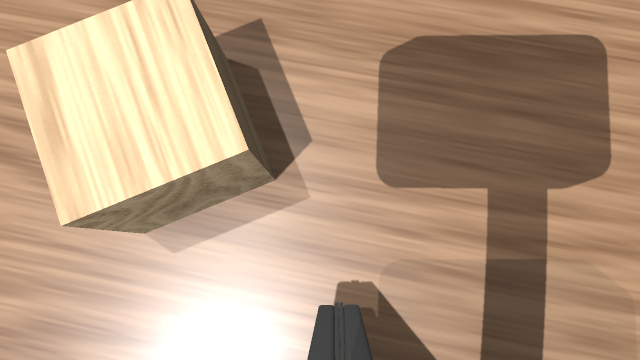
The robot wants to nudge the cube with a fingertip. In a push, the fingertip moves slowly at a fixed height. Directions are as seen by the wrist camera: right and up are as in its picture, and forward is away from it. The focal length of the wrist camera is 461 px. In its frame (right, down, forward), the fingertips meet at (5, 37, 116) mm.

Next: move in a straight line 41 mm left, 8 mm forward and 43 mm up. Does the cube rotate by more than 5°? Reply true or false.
false
